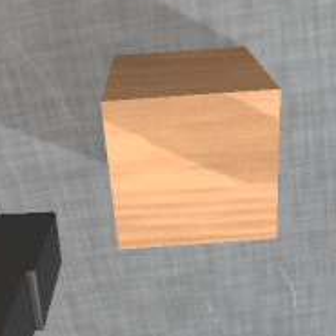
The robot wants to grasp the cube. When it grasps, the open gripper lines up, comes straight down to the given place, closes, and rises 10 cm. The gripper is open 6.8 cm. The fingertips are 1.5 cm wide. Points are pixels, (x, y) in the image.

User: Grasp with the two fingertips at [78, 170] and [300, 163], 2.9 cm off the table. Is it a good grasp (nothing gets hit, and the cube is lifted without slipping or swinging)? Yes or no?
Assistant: Yes
